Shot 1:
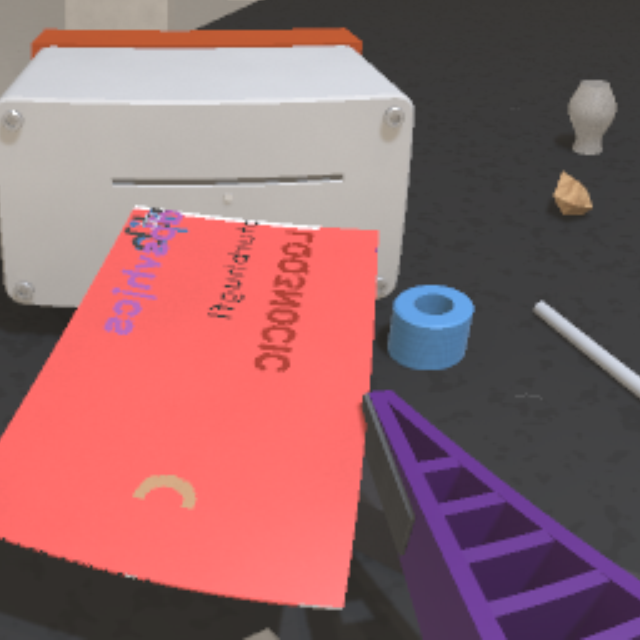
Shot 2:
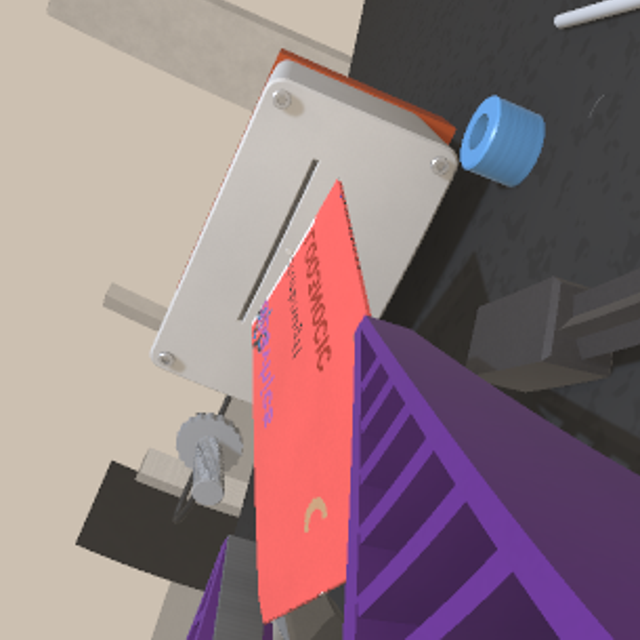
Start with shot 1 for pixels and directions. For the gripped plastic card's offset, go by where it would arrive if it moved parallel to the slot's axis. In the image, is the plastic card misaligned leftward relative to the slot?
No
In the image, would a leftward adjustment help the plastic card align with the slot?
Yes
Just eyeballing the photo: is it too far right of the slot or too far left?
It's too far right.
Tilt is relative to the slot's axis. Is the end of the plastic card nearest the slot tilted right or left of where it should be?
right
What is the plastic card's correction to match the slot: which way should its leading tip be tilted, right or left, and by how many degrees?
Left, 17 degrees
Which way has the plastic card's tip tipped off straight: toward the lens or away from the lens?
Toward the lens, by 8°.
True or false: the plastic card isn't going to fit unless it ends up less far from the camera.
True
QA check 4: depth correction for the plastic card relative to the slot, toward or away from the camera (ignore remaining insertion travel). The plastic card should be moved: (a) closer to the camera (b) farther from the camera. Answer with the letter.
a
